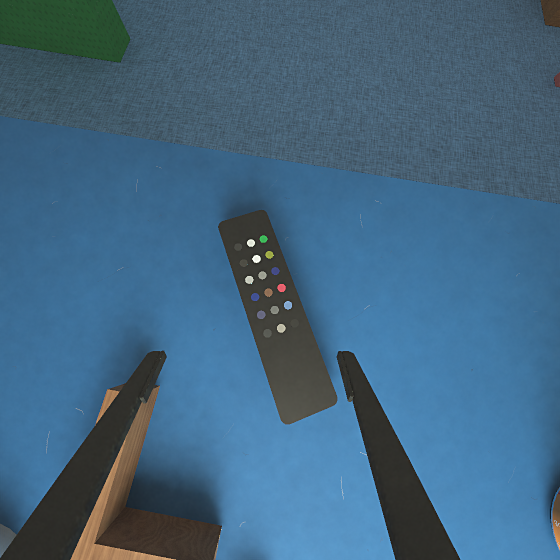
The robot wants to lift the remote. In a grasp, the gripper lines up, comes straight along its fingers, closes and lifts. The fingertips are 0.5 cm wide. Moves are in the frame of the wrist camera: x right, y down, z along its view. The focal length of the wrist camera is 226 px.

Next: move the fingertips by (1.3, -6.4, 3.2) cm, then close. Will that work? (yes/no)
no

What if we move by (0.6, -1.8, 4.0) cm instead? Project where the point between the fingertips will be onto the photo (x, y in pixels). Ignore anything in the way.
(267, 310)
